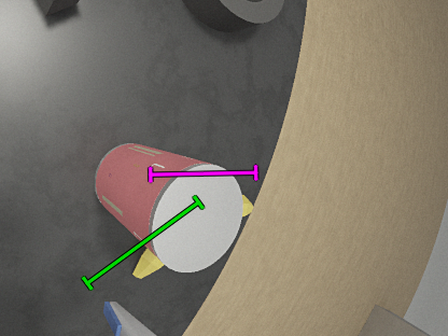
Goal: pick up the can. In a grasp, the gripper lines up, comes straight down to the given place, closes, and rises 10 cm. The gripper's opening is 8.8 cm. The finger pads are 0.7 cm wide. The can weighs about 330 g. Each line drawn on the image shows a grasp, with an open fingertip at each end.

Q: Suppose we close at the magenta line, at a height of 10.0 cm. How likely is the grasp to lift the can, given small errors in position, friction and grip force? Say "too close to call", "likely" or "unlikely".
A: unlikely
